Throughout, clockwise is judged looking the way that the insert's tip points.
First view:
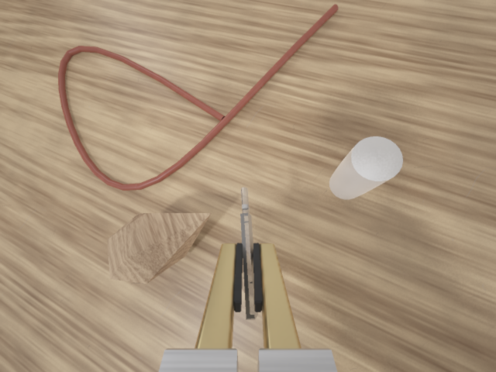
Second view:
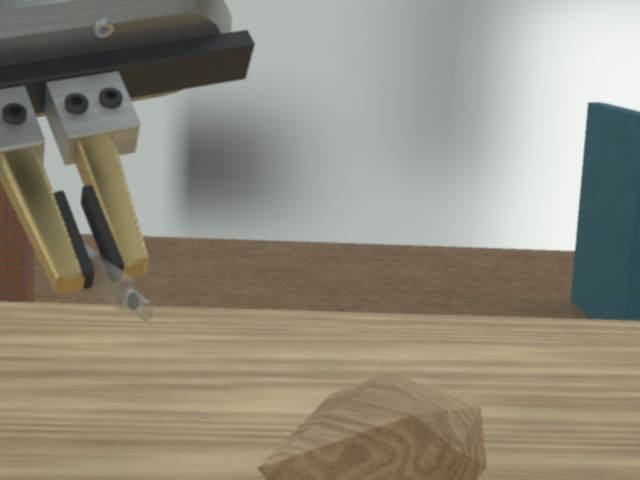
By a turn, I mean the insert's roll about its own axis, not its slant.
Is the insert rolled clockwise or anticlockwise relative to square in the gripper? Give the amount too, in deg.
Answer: 13° anticlockwise
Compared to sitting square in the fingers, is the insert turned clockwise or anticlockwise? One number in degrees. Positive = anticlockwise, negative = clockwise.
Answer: 13
